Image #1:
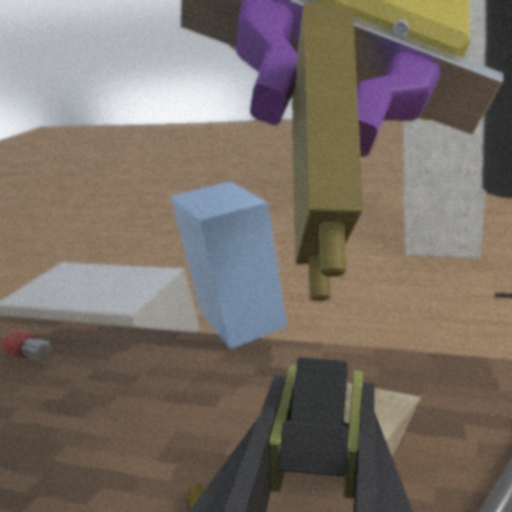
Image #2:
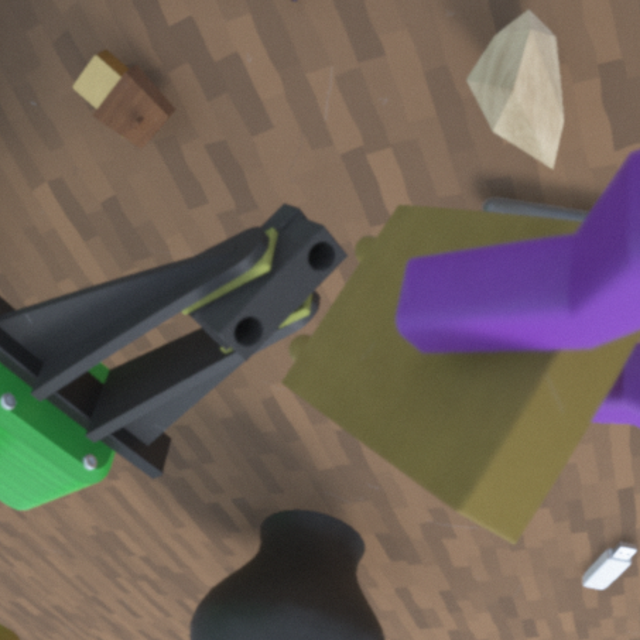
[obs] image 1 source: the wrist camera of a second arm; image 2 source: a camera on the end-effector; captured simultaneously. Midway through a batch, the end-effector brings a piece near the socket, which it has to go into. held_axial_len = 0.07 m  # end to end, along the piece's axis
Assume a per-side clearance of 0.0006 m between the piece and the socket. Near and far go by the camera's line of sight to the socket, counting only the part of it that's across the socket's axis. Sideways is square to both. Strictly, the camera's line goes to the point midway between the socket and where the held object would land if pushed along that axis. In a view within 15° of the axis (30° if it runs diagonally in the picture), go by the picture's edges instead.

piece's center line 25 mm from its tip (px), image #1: [323, 200]
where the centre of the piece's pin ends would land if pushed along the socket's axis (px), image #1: [318, 365]
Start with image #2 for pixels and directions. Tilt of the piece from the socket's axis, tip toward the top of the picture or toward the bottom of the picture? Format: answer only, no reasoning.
down
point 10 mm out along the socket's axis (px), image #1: [329, 326]
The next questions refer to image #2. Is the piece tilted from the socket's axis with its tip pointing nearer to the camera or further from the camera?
further
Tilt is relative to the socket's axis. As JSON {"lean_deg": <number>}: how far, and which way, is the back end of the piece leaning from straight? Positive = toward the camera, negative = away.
{"lean_deg": 6}
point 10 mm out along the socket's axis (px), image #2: [303, 304]
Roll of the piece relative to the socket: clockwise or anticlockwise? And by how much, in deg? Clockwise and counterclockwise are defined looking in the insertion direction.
11° anticlockwise
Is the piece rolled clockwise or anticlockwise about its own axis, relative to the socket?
anticlockwise
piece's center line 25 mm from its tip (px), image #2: [394, 320]
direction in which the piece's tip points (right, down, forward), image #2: [-0.46, -0.26, 0.85]
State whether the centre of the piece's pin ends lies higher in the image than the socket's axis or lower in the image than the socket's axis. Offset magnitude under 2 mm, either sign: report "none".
higher
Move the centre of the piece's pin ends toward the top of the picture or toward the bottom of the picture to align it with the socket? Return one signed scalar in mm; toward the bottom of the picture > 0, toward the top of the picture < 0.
5
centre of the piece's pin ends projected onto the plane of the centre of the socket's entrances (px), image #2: [292, 275]
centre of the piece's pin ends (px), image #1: [326, 287]
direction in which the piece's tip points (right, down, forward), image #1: [0.04, 0.98, -0.21]
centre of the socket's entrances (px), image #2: [285, 293]
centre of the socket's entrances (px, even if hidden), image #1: [326, 365]
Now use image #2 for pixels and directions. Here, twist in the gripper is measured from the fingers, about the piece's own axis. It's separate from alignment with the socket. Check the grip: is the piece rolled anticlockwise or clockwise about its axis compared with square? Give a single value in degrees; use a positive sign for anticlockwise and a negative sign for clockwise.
-1
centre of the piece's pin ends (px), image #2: [334, 298]
